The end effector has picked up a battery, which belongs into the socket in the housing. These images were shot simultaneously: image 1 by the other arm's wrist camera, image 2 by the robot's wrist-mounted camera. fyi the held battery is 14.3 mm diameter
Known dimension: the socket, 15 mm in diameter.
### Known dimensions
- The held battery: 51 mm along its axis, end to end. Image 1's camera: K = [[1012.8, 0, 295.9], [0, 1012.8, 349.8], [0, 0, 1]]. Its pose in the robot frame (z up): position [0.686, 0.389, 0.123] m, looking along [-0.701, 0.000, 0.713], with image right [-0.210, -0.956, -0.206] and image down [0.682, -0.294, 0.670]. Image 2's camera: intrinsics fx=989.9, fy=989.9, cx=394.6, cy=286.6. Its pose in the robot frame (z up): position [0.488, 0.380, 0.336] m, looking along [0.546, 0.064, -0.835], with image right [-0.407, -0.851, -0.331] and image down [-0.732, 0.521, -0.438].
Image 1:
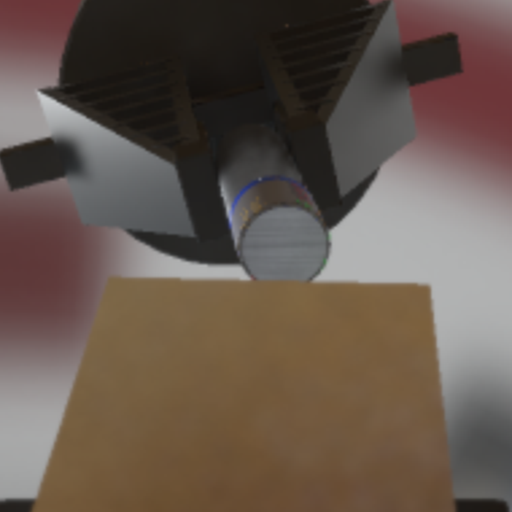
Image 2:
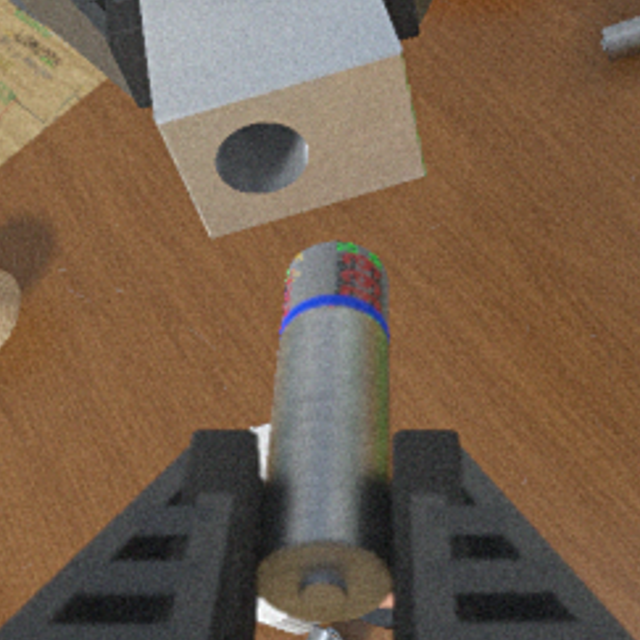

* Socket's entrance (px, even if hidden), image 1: [222, 368]
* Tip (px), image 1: [284, 247]
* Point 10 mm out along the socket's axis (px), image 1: [229, 322]
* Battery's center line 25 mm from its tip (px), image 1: [266, 198]
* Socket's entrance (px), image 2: [262, 159]
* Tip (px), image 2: [337, 280]
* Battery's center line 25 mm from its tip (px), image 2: [331, 408]
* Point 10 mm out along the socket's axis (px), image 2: [271, 202]
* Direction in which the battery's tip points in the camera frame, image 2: [-0.02, -0.62, 0.78]
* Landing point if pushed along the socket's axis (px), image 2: [302, 147]
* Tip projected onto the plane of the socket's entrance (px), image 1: [273, 370]

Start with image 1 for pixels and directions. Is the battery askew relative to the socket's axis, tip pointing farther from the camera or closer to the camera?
Closer

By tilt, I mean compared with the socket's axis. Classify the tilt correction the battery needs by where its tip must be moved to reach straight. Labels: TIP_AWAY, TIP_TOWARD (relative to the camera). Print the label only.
TIP_AWAY

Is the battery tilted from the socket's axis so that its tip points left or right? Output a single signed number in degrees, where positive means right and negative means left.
8.7

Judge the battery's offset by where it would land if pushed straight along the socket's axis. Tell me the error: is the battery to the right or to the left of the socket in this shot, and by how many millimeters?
To the right, 7 millimeters

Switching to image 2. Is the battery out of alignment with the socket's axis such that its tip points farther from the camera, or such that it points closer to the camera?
Farther

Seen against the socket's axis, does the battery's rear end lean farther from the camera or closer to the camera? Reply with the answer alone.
Closer
